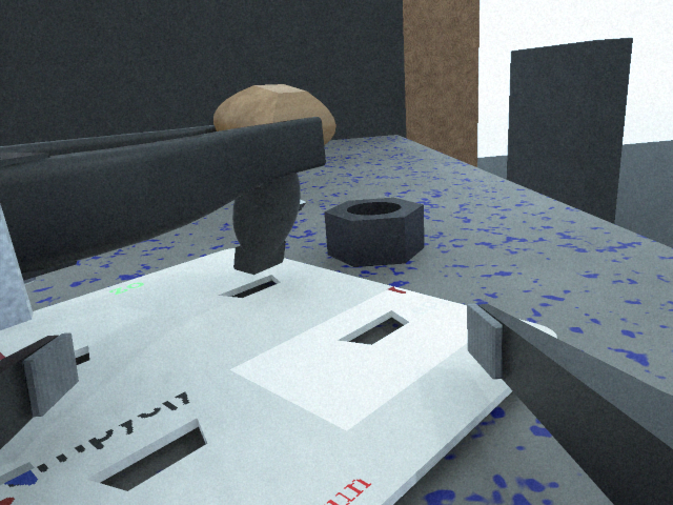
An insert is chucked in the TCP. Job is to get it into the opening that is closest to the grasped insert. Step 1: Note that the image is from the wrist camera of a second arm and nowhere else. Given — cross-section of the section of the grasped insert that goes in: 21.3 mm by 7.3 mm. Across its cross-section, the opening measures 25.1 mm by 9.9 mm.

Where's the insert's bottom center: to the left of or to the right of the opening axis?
Right
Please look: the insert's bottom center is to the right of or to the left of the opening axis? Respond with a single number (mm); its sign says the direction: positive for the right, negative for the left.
3.7
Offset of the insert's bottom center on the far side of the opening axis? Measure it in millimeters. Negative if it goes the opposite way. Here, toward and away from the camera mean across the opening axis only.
1.4
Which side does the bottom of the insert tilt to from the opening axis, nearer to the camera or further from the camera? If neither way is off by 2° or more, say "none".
Further
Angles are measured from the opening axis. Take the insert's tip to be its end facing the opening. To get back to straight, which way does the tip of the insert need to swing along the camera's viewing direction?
Toward the camera
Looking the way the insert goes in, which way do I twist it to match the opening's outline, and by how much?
Clockwise, 8°
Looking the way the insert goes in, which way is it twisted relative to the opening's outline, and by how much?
Counterclockwise, 8°
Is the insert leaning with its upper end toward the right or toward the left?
Its upper end is leaning toward the right.
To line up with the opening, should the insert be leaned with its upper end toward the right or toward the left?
Its upper end should be leaned toward the left.
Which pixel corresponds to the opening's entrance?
(253, 287)
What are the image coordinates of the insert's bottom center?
(261, 265)
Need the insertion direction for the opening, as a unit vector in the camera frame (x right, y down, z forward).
[0.07, 0.94, 0.33]
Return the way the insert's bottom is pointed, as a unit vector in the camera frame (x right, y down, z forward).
[-0.17, 0.88, 0.45]
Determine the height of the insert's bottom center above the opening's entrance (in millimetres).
7.7 mm
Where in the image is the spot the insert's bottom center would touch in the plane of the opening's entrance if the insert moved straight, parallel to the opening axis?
(263, 284)
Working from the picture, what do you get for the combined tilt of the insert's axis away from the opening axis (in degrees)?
15°
